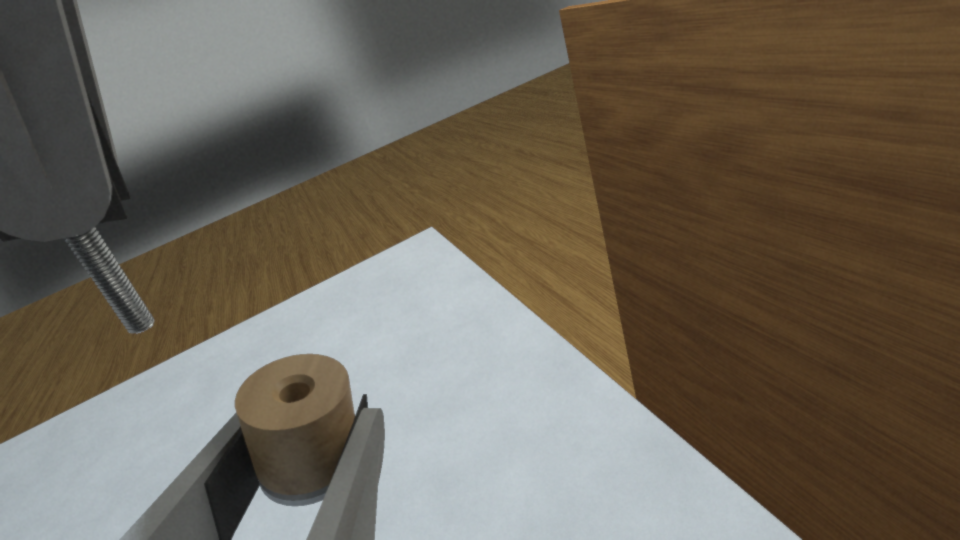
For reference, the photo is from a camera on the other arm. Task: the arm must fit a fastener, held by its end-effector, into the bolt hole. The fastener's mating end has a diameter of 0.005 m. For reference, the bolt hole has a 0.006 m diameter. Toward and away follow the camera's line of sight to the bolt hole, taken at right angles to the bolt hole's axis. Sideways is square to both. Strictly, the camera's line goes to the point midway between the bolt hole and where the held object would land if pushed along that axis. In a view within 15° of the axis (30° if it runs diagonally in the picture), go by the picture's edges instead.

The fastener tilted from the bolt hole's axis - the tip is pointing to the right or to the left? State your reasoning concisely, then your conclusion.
Tip at [141, 326]
20 mm back along its center line: [85, 241]
If it were straight, that would be at [105, 236]
The difference has a component of 21.0 px to the left
At about 6.89 px/mm, that's 21.0 / 6.89 = 3.0 mm
Its rear end leans asin(3.0 / 20) = 9° that way, so its tip points to the right
Answer: Right

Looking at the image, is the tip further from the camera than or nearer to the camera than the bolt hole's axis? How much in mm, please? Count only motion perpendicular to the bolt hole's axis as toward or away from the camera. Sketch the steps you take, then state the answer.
Tip at [141, 326], bolt hole at [293, 388]
Gap along the axis ≈ 11.1 mm
Pushed straight in, it lands at [158, 368]
Its miss has a component of 62.4 px further from the camera
Scale that way ≈ 2.87 px/mm
Offset = 62.4 / 2.87 = 21.7 mm
Answer: 21.7 mm further

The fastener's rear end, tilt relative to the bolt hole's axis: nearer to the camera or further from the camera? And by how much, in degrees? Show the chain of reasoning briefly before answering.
Tip at [141, 326]
20 mm back along its center line: [85, 241]
If it were straight, that would be at [105, 236]
The difference has a component of 0.3 px nearer to the camera
At about 2.02 px/mm, that's 0.3 / 2.02 = 0.1 mm
Its rear end leans asin(0.1 / 20) = 0° that way
Answer: 0°
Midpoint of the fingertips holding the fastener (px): [72, 218]
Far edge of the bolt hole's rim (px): [289, 379]
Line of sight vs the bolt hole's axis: 50°
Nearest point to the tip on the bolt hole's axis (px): [283, 344]
